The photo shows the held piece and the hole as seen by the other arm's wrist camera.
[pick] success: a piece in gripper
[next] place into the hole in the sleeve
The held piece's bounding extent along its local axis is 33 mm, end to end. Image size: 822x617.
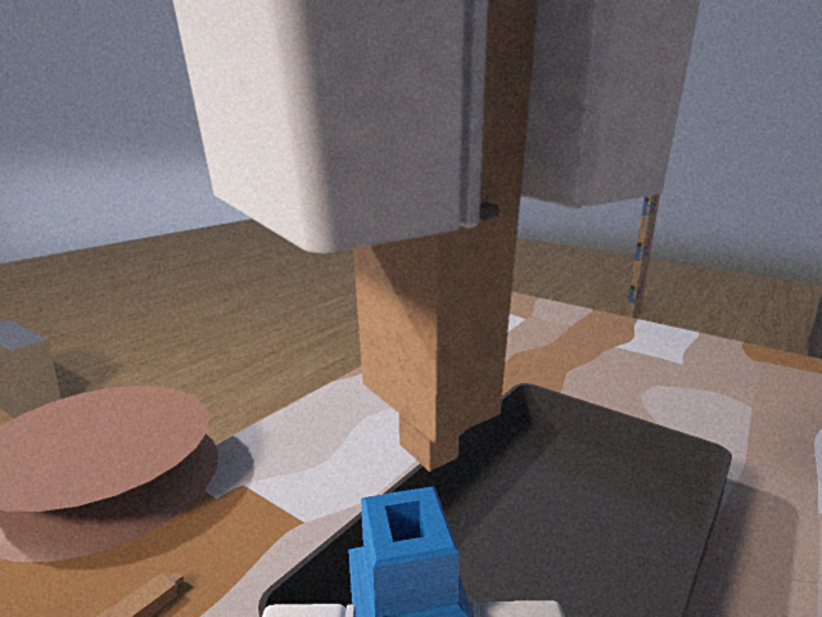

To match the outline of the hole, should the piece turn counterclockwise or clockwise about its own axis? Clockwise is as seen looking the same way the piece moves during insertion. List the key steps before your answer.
Across its tip, its midline runs from [413, 458] to [442, 445]
Matched to the hole, that would run from [410, 454] to [445, 449]
So it's rolled about 23° counterclockwise
So: Clockwise

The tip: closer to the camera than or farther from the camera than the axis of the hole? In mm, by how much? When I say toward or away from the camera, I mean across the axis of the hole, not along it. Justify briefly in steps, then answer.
Tip at [428, 451], hole at [406, 520]
Gap along the axis ≈ 10.1 mm
Pushed straight in, it lands at [428, 547]
Its miss has a component of 27.3 px closer to the camera
Scale that way ≈ 8.02 px/mm
Offset = 27.3 / 8.02 = 3.4 mm
So: 3.4 mm closer

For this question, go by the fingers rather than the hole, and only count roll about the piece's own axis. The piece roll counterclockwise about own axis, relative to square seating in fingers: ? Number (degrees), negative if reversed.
2

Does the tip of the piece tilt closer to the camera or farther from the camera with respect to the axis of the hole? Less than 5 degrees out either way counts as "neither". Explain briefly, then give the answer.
Tip at [428, 451]
10 mm back along its center line: [428, 344]
If it were straight, that would be at [427, 342]
The difference has a component of 1.8 px closer to the camera
At about 5.41 px/mm, that's 1.8 / 5.41 = 0.3 mm
Its rear end leans asin(0.3 / 10) = 2° that way, so its tip points farther from the camera
So: neither

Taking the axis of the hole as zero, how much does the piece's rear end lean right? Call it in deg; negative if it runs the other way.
0
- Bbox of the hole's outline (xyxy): [384, 500, 430, 542]
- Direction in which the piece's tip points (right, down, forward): [0.00, 0.93, 0.37]
